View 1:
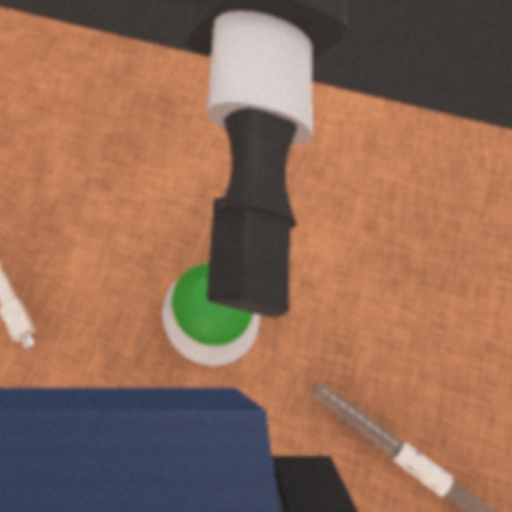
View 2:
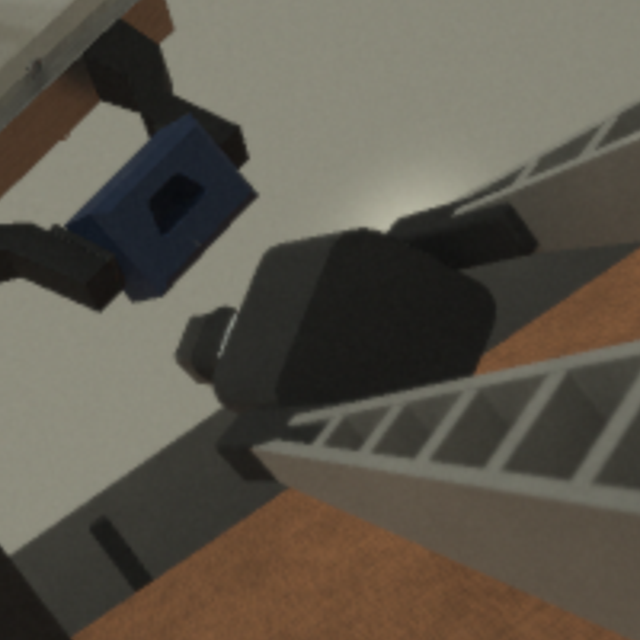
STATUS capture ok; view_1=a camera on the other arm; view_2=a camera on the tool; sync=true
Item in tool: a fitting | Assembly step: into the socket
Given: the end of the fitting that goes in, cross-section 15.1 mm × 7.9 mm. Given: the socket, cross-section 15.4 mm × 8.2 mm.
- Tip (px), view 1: (253, 308)
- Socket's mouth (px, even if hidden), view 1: (114, 395)
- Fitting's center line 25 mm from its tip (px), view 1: (258, 177)
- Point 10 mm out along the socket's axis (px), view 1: (114, 314)
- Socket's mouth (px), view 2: (174, 200)
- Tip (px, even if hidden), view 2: (197, 344)
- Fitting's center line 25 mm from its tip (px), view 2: (237, 345)
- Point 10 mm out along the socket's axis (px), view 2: (194, 192)
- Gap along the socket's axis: 15.9 mm
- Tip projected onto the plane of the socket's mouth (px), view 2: (166, 347)
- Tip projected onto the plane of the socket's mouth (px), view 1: (265, 408)
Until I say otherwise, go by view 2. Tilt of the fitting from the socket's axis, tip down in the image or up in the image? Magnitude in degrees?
1° up
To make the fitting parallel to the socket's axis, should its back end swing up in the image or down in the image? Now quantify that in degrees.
1° up
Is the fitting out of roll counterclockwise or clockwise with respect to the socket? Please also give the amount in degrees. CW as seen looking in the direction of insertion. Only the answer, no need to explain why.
23° counterclockwise
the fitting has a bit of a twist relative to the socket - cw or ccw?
ccw
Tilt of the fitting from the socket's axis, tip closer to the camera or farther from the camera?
Farther
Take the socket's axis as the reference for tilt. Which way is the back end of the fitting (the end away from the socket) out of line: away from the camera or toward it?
Toward it
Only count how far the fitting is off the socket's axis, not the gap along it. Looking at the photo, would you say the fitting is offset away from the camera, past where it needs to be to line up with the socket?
No
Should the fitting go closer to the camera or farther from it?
Farther
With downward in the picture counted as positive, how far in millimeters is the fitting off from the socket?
+30.8 mm
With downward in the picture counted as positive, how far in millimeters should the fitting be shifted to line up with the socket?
-30.8 mm
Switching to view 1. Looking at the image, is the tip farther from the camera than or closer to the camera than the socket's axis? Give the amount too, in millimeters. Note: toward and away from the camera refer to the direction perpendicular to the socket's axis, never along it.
25.0 mm farther
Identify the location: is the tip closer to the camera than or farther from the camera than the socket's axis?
Farther
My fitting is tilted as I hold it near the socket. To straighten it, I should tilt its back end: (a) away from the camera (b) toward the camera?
a
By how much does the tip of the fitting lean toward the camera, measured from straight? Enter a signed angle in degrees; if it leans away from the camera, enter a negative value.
-2°
